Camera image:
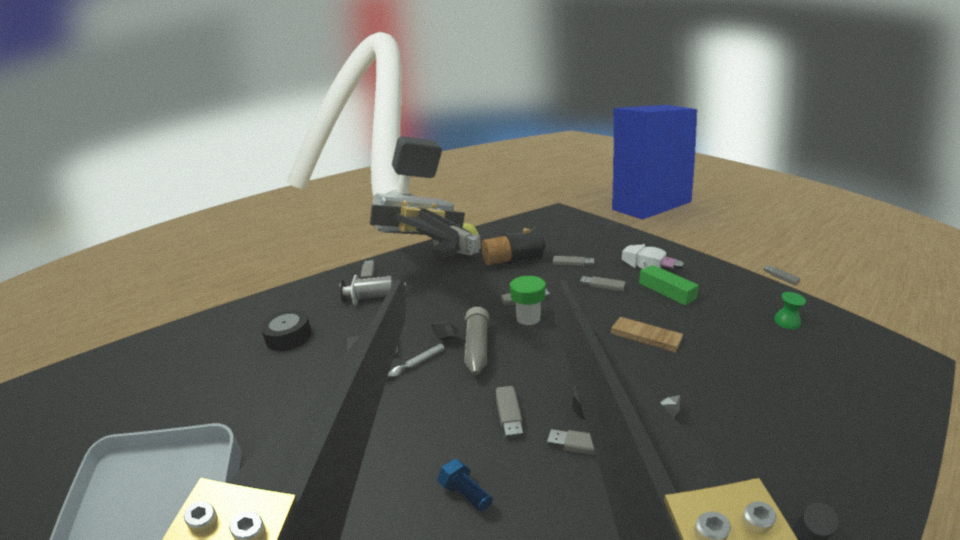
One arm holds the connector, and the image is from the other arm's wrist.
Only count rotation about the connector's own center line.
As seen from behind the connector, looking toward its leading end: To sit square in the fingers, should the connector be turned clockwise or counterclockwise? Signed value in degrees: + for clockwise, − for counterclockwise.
-17
